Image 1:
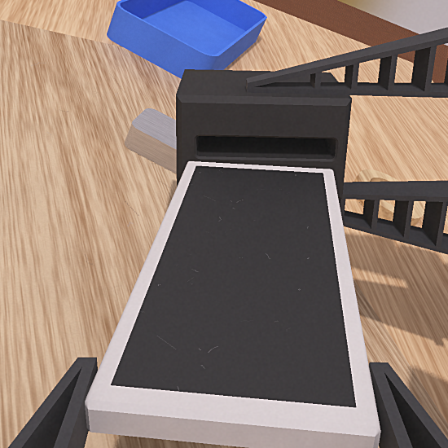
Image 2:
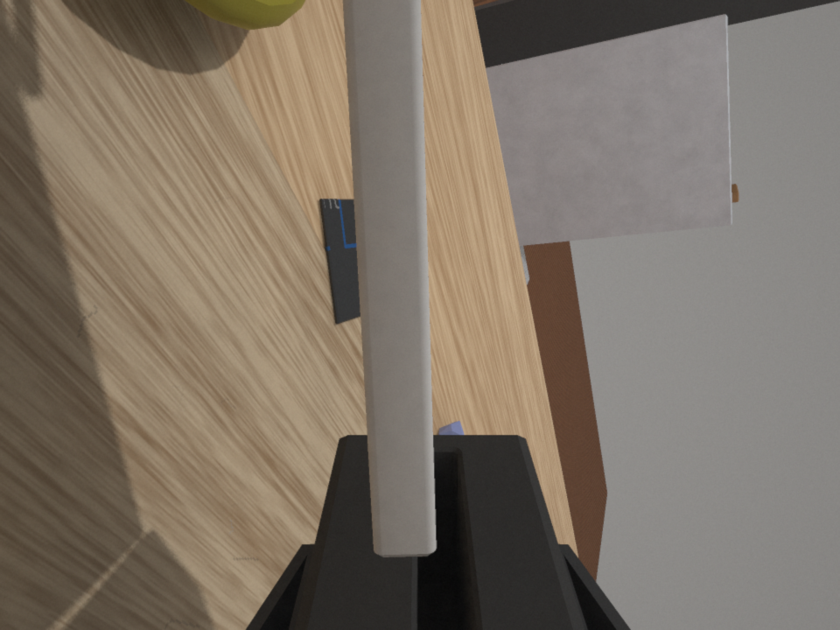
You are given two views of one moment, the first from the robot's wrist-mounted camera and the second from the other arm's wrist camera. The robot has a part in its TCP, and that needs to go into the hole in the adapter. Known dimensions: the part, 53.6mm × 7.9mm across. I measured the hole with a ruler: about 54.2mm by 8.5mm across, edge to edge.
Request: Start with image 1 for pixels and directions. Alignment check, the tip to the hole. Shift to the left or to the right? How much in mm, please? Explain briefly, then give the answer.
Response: Tip at [259, 173], hole at [266, 148]
Gap along the axis ≈ 12.8 mm
Pushed straight in, it lands at [257, 161]
Its miss has a component of 10.4 px to the left
Scale that way ≈ 2.57 px/mm
Offset = 10.4 / 2.57 = 4.0 mm
Answer: 4.0 mm right
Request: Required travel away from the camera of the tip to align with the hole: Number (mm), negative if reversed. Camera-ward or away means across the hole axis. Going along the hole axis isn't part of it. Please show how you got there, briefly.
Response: Image 1: tip at [259, 173], hole at [266, 148]
Image 2: tip at [409, 460], hole at [442, 535]
Let g be the gap along the axis, d the offset away from image 1's camera, and s the offset to the right in image 1
s ≈ -4.0 mm
In image 1 it looks 8.8 mm out along the axis: 0.34 g + 0.94 d + 0.03 s = 8.8
In image 2 it looks 11.6 mm out along the axis: 0.77 g - 0.15 d - 0.62 s = 11.6
Solving: g = 12.8 mm, d = 4.9 mm
Answer: -4.9
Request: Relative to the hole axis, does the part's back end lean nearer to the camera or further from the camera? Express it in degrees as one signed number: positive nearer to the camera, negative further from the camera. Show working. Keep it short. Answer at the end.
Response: Tip at [259, 173]
50 mm back along its center line: [251, 242]
If it were straight, that would be at [268, 238]
The difference has a component of 1.8 px further from the camera
At about 3.08 px/mm, that's 1.8 / 3.08 = 0.6 mm
Its back end leans asin(0.6 / 50) = 1° that way, so its tip points nearer to the camera
Answer: -1
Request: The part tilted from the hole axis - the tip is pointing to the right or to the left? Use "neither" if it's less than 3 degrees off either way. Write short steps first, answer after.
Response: Tip at [259, 173]
50 mm back along its center line: [251, 242]
If it were straight, that would be at [268, 238]
The difference has a component of 17.8 px to the left
At about 3.47 px/mm, that's 17.8 / 3.47 = 5.1 mm
Its back end leans asin(5.1 / 50) = 6° that way, so its tip points to the right
Answer: Right
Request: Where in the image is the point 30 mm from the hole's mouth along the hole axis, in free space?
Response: [271, 177]
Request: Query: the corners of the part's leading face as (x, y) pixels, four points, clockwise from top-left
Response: [190, 162], [329, 170], [328, 184], [190, 176]
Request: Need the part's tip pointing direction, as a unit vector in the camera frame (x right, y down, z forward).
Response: [0.10, -0.37, 0.93]
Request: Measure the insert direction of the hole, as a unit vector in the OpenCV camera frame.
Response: [0.00, -0.34, 0.94]
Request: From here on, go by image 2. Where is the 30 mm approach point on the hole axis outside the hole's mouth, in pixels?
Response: [444, 374]
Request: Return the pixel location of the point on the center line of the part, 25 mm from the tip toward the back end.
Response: [403, 314]
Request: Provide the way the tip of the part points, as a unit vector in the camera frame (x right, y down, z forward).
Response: [0.03, 0.97, 0.24]
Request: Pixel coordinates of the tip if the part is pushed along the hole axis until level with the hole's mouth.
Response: [409, 523]
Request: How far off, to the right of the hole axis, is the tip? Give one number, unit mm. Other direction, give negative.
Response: -5.6
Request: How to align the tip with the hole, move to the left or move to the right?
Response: Right
